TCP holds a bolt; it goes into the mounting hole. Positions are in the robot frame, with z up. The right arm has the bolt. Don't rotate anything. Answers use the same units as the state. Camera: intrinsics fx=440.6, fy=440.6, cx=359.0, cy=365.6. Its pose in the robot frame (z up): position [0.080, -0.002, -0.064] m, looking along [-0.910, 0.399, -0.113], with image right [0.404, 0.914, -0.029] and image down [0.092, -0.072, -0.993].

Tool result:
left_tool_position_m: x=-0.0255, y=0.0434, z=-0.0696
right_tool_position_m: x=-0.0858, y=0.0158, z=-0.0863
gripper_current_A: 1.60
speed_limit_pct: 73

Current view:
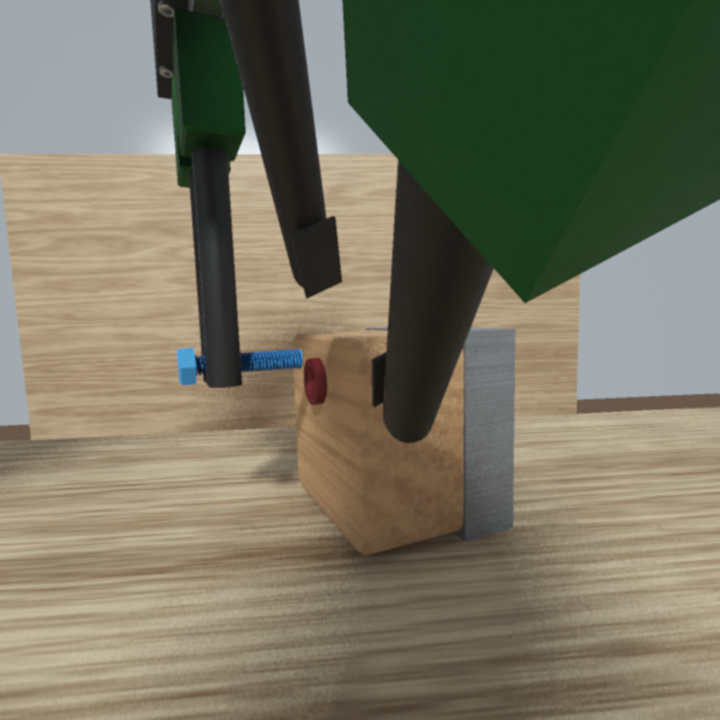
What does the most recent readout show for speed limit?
73%
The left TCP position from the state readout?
x=-0.0255, y=0.0434, z=-0.0696
